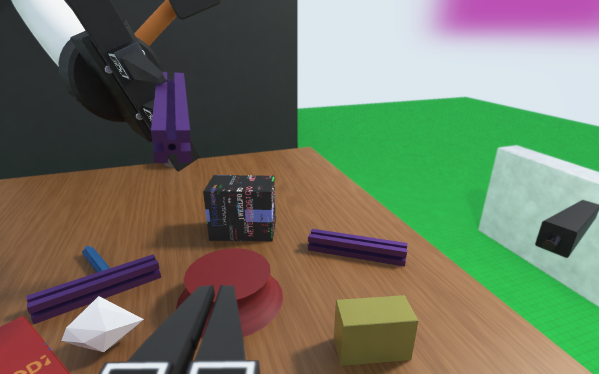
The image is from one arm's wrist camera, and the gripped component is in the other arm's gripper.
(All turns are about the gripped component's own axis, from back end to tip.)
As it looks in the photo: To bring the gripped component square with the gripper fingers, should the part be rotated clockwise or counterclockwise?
Counterclockwise

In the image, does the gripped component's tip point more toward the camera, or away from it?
Toward

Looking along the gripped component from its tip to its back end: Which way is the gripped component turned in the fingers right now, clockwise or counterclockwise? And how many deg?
Clockwise, 25.2 degrees
